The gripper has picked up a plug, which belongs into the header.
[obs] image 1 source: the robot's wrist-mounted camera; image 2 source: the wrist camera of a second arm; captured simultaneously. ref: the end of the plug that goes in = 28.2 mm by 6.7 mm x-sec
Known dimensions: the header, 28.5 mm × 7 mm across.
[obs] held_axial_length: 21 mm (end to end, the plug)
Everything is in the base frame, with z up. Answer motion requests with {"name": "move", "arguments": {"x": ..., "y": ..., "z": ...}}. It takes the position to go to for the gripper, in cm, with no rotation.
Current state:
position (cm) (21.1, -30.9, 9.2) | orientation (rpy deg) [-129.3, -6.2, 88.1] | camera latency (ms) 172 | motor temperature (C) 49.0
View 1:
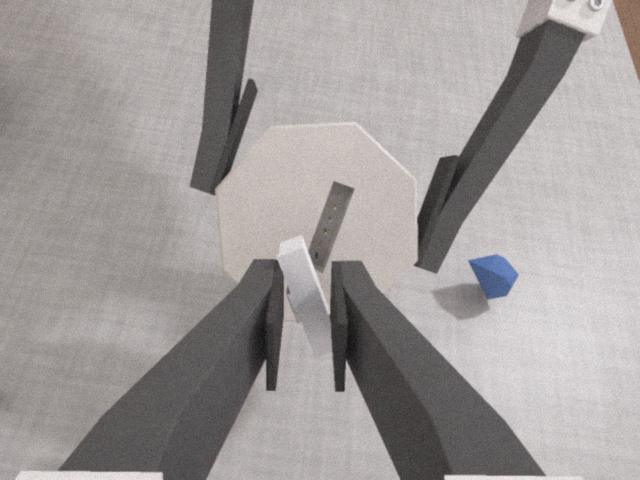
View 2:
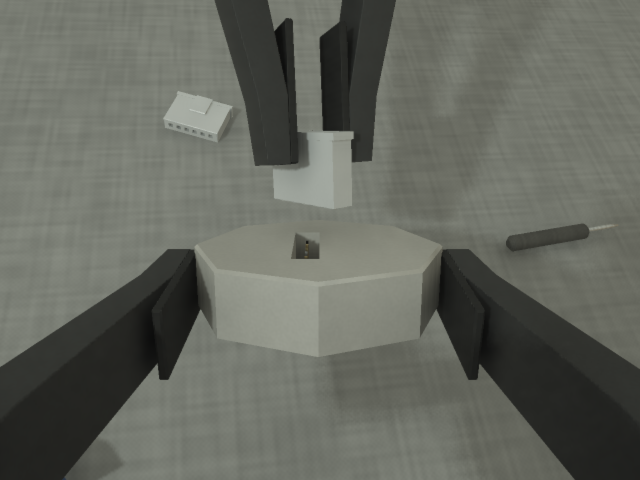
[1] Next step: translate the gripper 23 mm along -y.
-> {"name": "move", "arguments": {"x": 21.1, "y": -33.2, "z": 9.2}}
